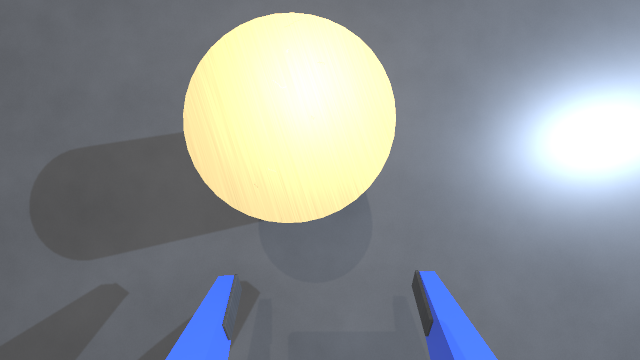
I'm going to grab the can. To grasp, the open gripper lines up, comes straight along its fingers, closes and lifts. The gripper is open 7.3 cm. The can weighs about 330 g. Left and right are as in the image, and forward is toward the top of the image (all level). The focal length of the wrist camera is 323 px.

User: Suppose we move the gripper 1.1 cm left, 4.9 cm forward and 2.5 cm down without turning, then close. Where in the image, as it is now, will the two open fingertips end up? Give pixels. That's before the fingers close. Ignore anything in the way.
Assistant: (231, 171) and (375, 167)

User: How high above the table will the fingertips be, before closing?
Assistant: 5.7 cm

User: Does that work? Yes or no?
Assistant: Yes

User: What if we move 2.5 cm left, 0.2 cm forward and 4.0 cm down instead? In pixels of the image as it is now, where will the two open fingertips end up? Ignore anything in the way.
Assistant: (213, 258) and (347, 255)

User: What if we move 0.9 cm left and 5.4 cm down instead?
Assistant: (249, 257) and (372, 255)

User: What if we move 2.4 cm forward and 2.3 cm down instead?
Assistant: (252, 219) and (399, 216)

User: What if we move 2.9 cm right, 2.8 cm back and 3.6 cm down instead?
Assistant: (312, 318) and (451, 315)

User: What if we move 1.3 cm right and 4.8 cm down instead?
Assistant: (284, 259) and (412, 257)

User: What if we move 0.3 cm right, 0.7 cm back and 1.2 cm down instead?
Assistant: (252, 289) and (411, 285)

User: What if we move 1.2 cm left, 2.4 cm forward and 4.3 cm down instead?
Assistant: (238, 217) and (369, 214)
